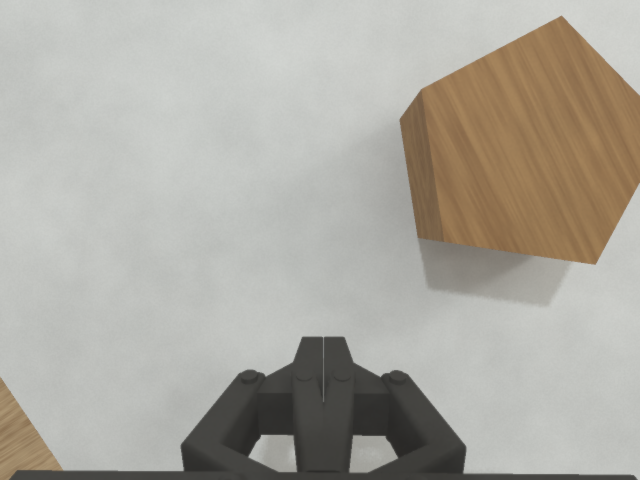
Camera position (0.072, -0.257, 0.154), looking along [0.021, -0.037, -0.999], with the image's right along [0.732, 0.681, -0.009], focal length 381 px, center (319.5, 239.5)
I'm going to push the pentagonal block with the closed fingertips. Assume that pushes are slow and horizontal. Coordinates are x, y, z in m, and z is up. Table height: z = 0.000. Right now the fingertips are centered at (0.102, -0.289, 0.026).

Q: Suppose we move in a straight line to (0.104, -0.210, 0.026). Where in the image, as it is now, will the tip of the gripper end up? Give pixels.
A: (489, 186)

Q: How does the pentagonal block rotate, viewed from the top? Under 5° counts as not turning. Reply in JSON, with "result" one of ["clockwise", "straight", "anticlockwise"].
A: {"result": "straight"}

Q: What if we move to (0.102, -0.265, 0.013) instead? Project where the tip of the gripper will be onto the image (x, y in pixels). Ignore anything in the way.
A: (368, 294)
